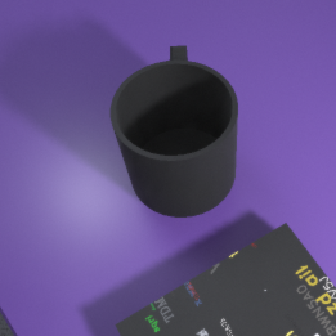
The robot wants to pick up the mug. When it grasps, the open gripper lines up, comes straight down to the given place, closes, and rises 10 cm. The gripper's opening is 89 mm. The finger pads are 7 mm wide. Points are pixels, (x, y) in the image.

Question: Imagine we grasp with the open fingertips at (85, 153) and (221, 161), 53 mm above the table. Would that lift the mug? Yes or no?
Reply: No
